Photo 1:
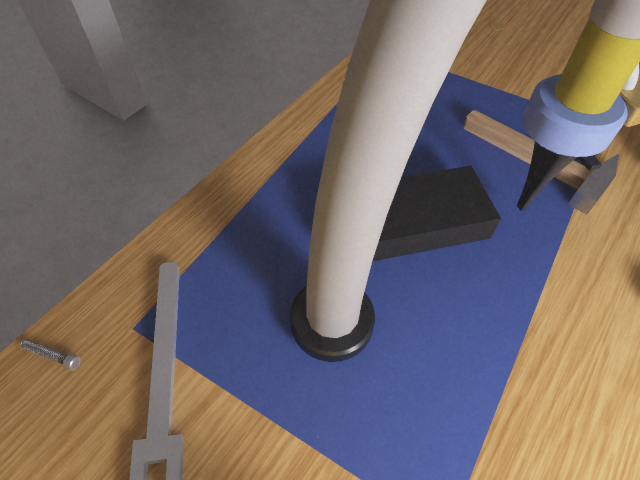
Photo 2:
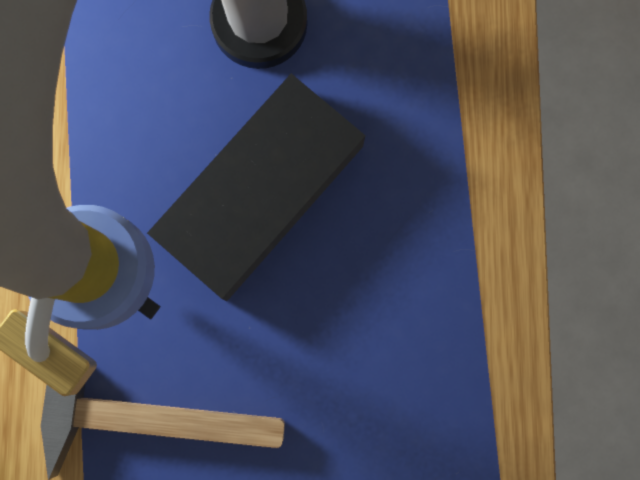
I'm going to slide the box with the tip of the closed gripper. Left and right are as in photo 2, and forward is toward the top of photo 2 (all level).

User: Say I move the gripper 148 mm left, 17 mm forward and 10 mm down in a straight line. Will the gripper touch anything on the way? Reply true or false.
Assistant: false
